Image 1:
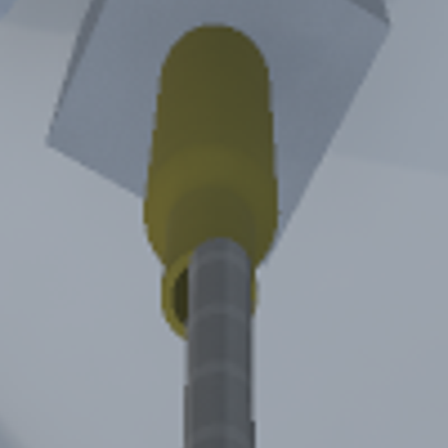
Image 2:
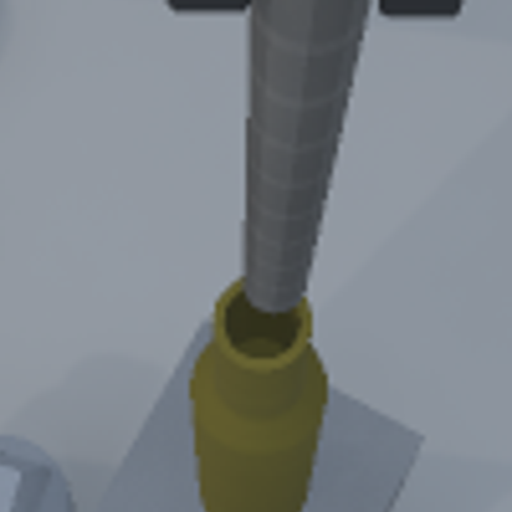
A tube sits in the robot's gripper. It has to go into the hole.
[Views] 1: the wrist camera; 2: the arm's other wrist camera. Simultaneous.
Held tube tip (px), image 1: (220, 269)
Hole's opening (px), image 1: (208, 298)
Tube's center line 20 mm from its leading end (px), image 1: (219, 335)
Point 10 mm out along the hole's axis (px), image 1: (208, 322)
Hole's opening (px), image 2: (262, 321)
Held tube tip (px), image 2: (275, 281)
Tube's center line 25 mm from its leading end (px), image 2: (279, 249)
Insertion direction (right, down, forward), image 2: [0.01, 0.12, 0.99]
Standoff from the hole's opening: 2.9 mm
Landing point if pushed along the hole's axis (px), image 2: (274, 287)
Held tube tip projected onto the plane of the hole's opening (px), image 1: (220, 263)

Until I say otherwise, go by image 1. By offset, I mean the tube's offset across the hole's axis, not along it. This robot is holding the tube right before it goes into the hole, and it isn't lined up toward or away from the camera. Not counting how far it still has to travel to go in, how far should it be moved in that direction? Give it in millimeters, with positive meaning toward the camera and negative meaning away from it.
-5.1 mm

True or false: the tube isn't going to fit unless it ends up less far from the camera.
False

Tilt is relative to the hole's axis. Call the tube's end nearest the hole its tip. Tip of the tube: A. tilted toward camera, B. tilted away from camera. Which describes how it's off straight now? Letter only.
A

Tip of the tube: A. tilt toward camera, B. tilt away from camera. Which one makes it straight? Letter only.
B
